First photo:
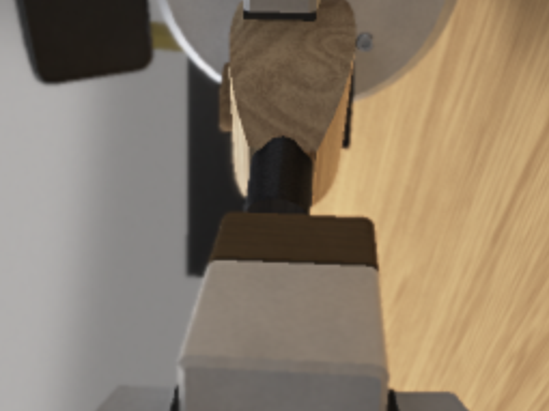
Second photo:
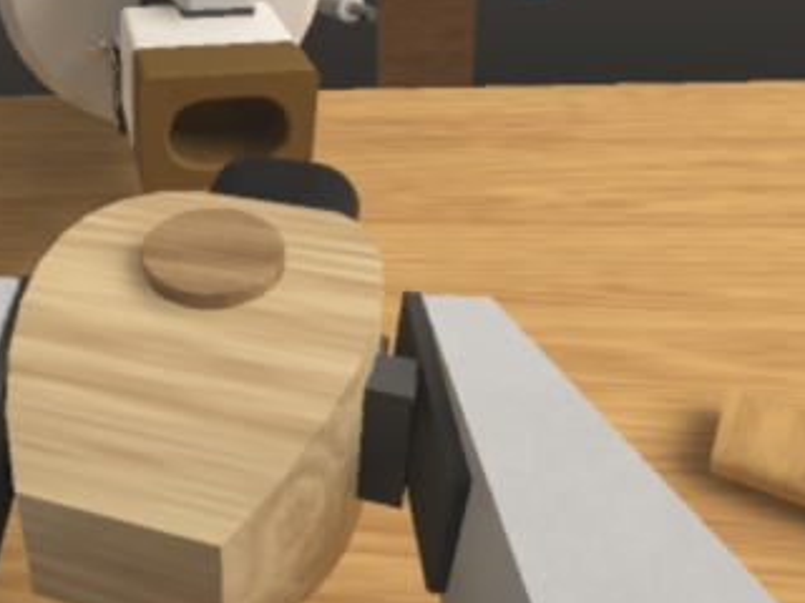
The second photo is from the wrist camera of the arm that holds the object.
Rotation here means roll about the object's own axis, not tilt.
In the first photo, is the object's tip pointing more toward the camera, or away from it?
toward
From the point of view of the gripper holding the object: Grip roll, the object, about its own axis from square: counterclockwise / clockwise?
counterclockwise
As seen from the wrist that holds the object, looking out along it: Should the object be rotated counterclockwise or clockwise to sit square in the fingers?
clockwise
